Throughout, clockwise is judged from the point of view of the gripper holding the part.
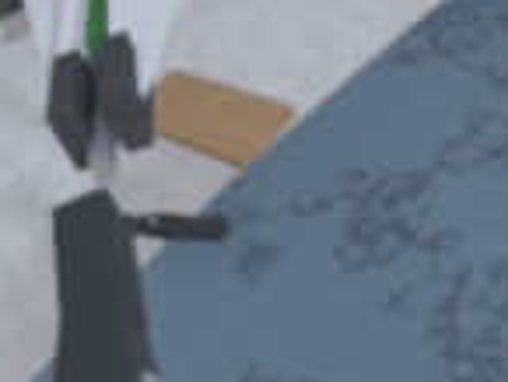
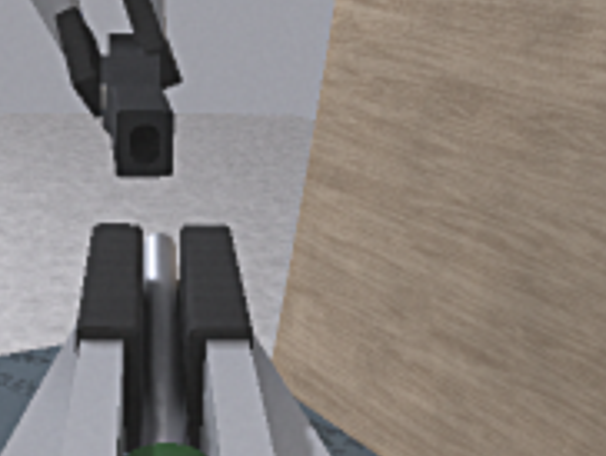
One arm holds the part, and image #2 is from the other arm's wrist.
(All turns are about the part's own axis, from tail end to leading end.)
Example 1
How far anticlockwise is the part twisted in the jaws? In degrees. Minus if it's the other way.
25

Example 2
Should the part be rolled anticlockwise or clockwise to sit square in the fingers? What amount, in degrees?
25 deg clockwise
